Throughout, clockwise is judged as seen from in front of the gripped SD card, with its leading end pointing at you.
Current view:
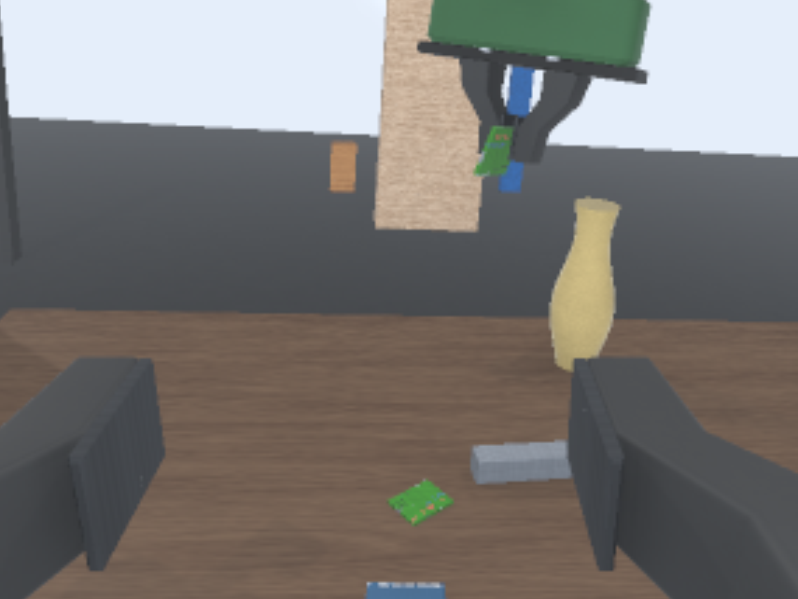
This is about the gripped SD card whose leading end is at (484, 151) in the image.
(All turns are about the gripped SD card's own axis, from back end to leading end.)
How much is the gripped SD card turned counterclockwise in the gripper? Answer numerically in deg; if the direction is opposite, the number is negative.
-14
